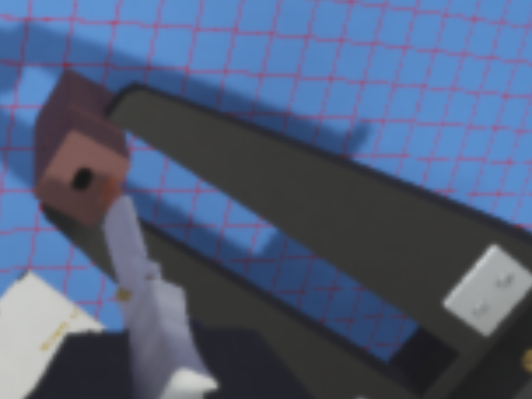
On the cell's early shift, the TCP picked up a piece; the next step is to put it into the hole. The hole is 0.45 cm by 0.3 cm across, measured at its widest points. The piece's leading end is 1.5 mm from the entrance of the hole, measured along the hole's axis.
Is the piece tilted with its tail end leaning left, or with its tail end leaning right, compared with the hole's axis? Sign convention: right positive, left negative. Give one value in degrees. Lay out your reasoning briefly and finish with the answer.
Tip at (109, 186)
50 mm back along its center line: (149, 330)
If it were straight, that would be at (131, 324)
The difference has a component of 17.4 px right
At about 7.98 px/mm, that's 17.4 / 7.98 = 2.2 mm
Its tail end leans asin(2.2 / 50) = 3° that way, so its tip points left
=> 3

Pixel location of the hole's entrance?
(82, 179)

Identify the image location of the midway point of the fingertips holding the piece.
(160, 342)

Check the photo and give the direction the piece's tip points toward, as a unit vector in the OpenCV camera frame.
[-0.12, -0.52, 0.85]

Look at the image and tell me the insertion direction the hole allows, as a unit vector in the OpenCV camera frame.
[-0.07, -0.50, 0.86]

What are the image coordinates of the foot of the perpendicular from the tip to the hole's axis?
(82, 182)

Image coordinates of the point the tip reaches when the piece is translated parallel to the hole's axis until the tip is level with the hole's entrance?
(109, 183)

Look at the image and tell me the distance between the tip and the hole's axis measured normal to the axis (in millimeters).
4.6
